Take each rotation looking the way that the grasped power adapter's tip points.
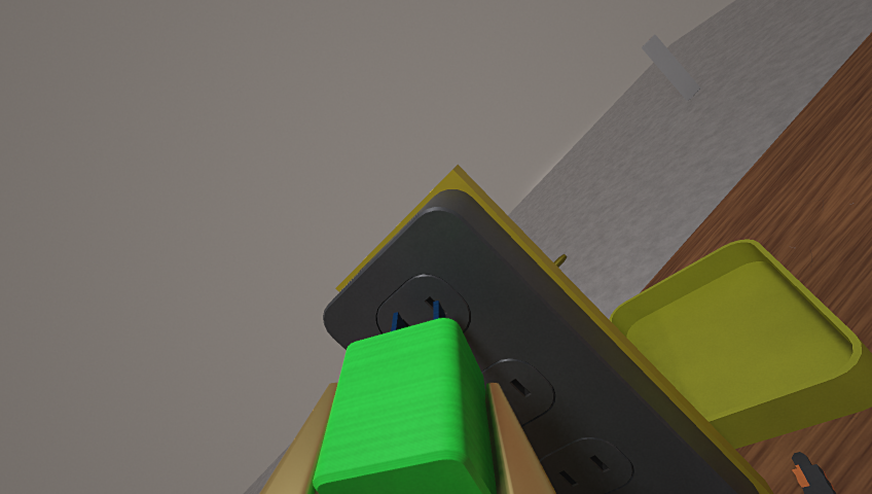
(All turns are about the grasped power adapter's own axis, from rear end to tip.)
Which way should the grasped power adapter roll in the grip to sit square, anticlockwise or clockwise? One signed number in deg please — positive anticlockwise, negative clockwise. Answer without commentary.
-21
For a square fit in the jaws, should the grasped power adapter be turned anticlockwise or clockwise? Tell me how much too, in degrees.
21° clockwise
